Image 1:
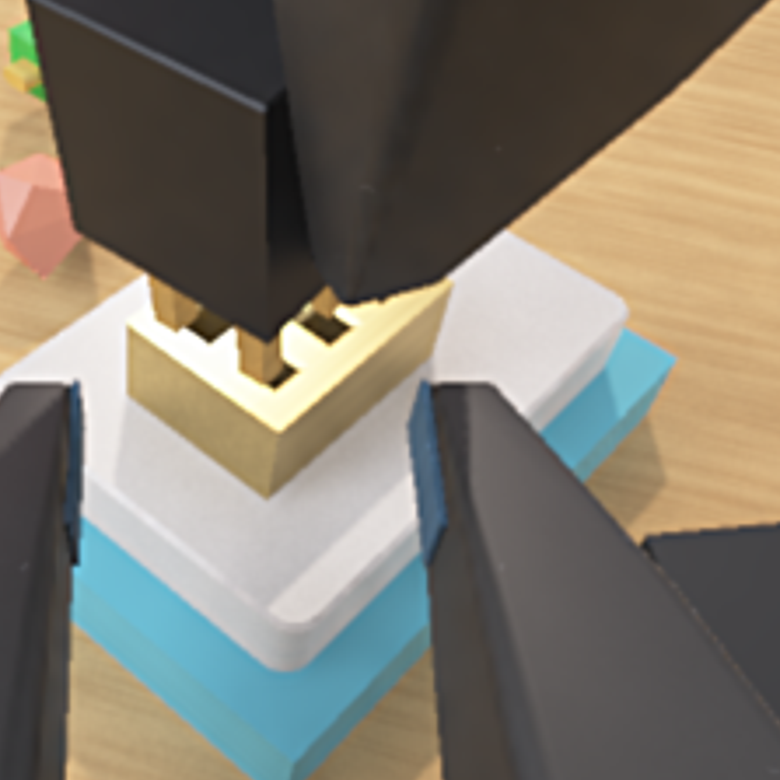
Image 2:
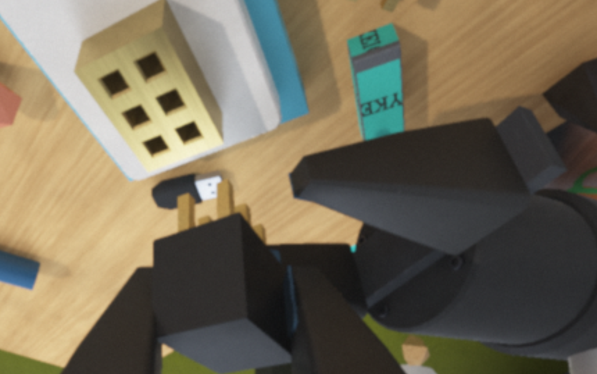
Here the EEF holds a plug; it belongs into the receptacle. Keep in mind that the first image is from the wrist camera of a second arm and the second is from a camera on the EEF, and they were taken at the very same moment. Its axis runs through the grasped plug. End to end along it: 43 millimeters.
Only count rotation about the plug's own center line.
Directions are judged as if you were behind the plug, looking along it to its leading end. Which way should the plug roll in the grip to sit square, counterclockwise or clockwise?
clockwise

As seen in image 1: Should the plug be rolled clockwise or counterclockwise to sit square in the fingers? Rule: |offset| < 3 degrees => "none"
clockwise

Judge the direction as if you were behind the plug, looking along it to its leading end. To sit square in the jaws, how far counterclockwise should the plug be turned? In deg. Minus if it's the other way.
-29

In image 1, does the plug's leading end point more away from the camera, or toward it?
away

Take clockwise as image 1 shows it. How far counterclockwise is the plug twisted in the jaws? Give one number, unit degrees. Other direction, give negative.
29
